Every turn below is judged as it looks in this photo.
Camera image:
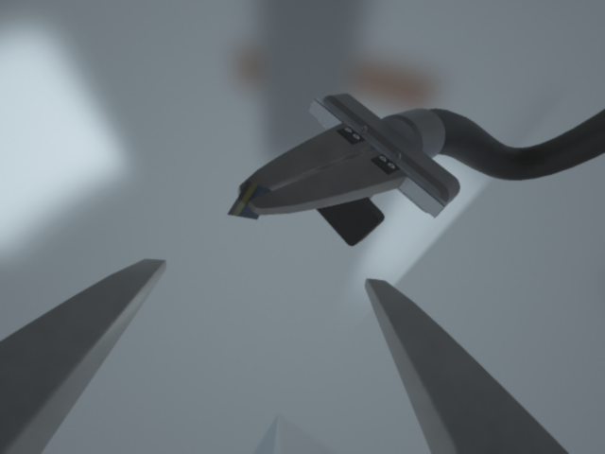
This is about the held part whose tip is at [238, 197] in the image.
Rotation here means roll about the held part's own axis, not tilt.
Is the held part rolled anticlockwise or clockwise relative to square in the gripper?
Anticlockwise
